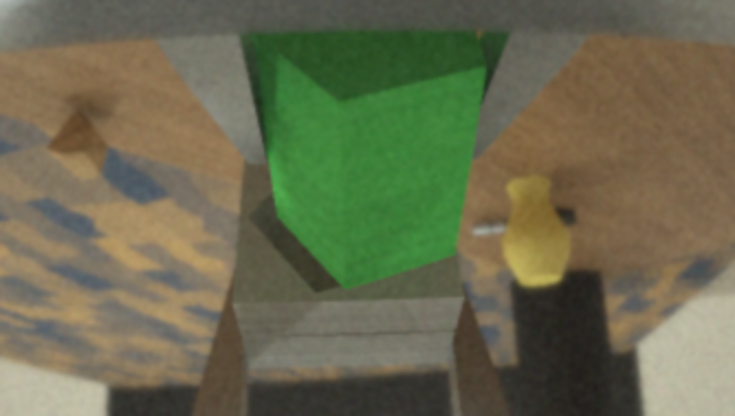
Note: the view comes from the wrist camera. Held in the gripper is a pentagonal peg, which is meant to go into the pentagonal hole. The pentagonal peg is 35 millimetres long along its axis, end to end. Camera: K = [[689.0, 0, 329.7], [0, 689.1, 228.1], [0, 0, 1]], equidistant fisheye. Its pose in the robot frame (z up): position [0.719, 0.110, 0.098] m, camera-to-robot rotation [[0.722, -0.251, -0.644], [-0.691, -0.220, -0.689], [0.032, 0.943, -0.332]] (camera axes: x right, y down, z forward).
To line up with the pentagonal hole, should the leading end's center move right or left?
Left

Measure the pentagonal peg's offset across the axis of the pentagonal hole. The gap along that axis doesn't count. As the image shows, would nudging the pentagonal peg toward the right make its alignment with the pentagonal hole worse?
Yes

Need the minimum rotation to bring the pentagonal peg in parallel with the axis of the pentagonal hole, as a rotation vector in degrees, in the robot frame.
[-1, 0, -1]

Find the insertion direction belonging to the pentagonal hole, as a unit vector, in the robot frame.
[-0.65, -0.69, 0.32]

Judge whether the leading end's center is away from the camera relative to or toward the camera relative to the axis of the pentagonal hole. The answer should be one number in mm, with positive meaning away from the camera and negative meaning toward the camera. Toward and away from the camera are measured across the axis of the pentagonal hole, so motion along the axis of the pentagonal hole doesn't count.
-7.3

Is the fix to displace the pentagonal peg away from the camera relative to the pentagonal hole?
Yes

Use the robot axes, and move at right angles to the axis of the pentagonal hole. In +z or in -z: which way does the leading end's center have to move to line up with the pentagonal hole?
-z

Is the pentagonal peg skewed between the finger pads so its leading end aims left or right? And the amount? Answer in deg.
Right, 1.5°

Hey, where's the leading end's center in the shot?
(371, 212)

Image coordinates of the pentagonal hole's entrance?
(345, 214)

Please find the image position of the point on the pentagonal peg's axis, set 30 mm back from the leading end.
(373, 58)

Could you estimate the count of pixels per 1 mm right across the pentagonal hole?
5.8

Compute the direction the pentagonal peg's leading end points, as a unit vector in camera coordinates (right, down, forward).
[0.04, 0.61, 0.79]

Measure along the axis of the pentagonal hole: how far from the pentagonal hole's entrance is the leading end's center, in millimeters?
9.5 mm

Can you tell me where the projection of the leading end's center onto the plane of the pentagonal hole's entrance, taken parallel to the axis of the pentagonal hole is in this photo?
(370, 249)
